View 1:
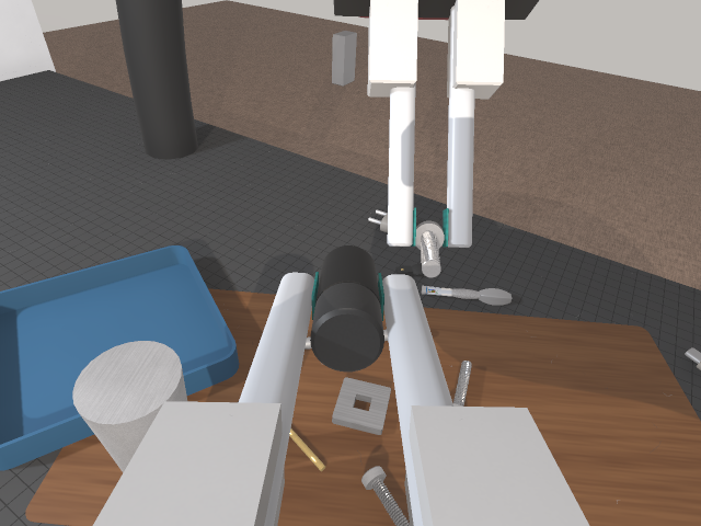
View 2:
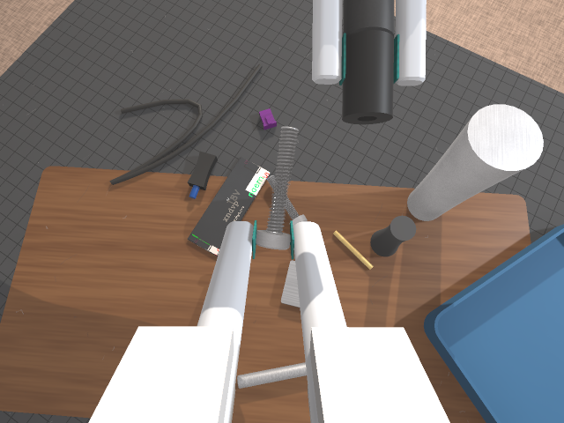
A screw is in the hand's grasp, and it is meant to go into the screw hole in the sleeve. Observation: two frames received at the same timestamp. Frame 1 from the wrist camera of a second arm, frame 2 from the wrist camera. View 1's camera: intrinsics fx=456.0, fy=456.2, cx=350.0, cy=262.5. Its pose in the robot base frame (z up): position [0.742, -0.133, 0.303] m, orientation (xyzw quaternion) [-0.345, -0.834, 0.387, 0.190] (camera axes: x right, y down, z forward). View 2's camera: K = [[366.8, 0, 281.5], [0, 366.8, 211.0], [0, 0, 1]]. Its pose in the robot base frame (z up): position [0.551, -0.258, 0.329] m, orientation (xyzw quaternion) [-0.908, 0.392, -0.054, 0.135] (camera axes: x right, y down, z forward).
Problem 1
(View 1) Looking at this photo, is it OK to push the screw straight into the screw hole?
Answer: Not yet. Tilt the screw's tail end 7.0 deg to the left and 4.5 deg nearer to the camera, pivoting on its tip. Move the screw 33 mm to the left and 8 mm nearer to the camera. Then push it straight in.

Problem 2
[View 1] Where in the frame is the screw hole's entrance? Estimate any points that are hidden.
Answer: (348, 271)

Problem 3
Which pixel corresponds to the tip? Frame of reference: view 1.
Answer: (431, 269)

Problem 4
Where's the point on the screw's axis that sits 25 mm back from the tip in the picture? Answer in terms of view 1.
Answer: (429, 250)

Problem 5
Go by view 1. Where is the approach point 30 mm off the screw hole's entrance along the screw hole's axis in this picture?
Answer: (349, 245)

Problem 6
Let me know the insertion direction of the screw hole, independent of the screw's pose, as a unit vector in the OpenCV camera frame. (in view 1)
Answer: [0.00, 0.38, -0.93]

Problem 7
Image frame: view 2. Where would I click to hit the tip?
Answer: (289, 128)

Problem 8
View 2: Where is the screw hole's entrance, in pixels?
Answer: (367, 118)

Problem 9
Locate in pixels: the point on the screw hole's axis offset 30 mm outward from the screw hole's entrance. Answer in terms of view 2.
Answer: (366, 187)

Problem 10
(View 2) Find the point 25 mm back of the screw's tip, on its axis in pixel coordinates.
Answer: (281, 185)

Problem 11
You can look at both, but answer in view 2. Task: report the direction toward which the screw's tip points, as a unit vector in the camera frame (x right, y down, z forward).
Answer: [0.15, -0.99, -0.05]

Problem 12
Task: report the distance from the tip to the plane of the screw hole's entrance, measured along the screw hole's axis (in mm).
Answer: 5

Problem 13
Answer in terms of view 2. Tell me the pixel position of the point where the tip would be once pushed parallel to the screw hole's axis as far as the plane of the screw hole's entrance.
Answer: (290, 117)

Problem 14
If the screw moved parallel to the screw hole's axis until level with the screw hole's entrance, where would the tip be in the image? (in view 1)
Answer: (433, 273)

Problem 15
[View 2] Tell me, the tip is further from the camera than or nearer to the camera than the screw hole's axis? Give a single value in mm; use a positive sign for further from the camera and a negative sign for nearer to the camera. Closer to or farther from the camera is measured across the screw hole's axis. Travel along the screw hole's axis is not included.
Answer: -4

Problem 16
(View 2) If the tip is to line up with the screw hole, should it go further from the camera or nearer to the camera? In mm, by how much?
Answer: 4 mm further

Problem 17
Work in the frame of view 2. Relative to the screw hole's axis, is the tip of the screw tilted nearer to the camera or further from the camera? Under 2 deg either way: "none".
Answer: none
